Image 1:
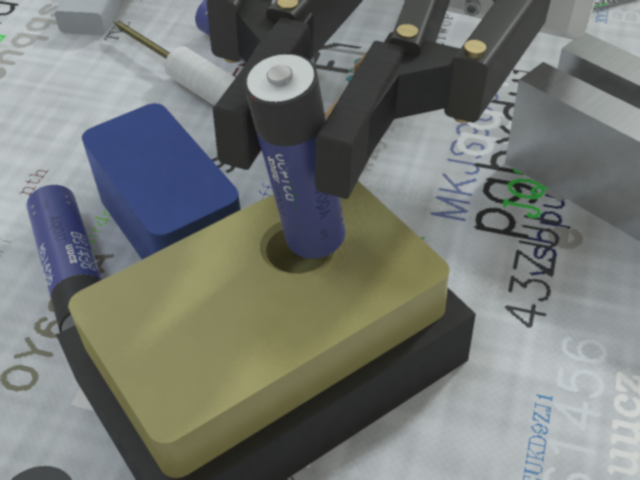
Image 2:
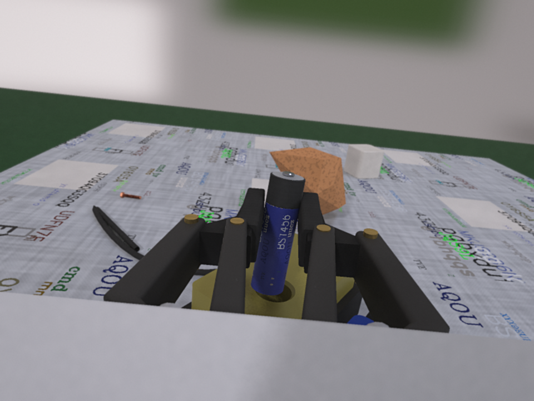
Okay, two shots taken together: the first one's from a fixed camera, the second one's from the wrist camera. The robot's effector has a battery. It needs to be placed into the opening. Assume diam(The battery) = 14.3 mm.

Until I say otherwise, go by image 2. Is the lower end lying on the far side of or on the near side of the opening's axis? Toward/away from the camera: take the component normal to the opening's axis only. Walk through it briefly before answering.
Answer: Image 2: lower end at (266, 287), opening at (275, 289)
Image 1: lower end at (315, 234), opening at (297, 245)
Let g be the gap along the axis, d the offset away from image 2's camera, and s the offset to the right in image 2
s ≈ -3.7 mm
In image 2 it looks 0.3 mm out along the axis: 0.81 g + 0.58 d + 0.01 s = 0.3
In image 1 it looks 2.1 mm out along the axis: 0.67 g - 0.66 d + 0.34 s = 2.1
Solving: g = 2.4 mm, d = -2.7 mm
Answer: Near side
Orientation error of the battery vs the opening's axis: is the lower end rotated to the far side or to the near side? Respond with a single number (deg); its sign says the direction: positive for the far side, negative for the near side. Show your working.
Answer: If it were straight, the battery would be seen about 54° from end-on
It's seen about 62° from end-on
Its top leans 62 - 54 = 8° to the far side, so its lower end points to the near side
Answer: -8
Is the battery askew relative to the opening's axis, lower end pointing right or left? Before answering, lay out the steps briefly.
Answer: Lower end at (266, 287)
50 mm back along its center line: (288, 175)
If it were straight, that would be at (280, 178)
The difference has a component of 6.9 px right
At about 2.56 px/mm, that's 6.9 / 2.56 = 2.7 mm
Its top leans asin(2.7 / 50) = 3° that way, so its lower end points left
Answer: Left
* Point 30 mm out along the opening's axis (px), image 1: (290, 150)
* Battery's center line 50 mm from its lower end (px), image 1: (280, 77)
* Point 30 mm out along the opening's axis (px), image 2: (283, 228)
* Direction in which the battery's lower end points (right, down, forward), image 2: [-0.17, 0.95, 0.26]
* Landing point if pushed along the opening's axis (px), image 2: (266, 291)
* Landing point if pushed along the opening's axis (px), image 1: (316, 241)
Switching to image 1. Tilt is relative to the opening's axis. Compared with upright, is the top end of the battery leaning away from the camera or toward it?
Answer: toward
